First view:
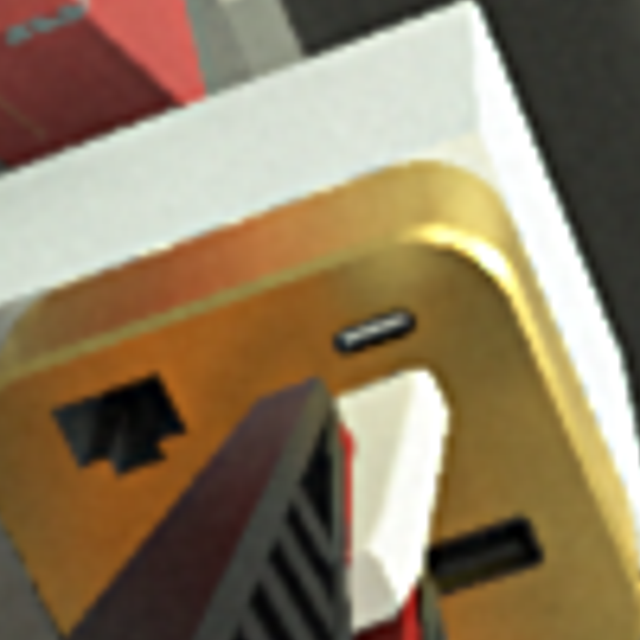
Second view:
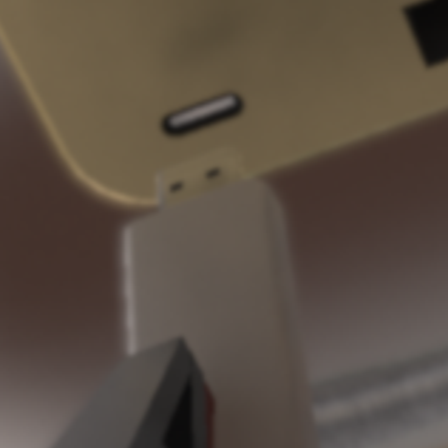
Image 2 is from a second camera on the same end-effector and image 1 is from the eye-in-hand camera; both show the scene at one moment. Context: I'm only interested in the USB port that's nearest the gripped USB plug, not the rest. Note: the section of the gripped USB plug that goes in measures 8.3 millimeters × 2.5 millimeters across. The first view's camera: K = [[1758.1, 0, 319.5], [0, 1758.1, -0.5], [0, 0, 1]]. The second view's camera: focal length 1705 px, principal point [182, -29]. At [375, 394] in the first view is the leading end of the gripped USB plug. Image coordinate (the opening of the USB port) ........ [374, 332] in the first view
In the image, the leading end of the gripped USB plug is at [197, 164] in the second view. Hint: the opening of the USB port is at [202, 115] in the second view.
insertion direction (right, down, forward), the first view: [0.06, -0.28, 0.96]
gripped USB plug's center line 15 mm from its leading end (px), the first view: [358, 450]
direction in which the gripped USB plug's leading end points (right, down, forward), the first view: [0.13, -0.10, 0.99]

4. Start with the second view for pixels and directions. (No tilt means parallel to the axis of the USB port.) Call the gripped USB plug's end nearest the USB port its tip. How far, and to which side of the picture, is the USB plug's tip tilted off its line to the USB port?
3.7° to the left
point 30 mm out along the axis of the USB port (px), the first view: [361, 498]
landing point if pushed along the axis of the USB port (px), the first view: [378, 342]
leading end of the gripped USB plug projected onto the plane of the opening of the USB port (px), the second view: [197, 106]

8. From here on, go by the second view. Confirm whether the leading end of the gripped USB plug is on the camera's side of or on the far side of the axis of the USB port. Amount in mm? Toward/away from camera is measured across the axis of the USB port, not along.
camera's side, 1.1 mm
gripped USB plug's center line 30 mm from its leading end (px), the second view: [223, 424]
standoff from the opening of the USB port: 10.6 mm

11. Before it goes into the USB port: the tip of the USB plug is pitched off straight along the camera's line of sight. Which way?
Toward the lens

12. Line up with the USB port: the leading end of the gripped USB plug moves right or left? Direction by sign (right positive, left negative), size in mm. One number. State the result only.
0.5
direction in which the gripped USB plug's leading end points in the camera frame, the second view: [-0.06, -0.60, 0.80]
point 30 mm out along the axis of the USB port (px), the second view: [203, 301]
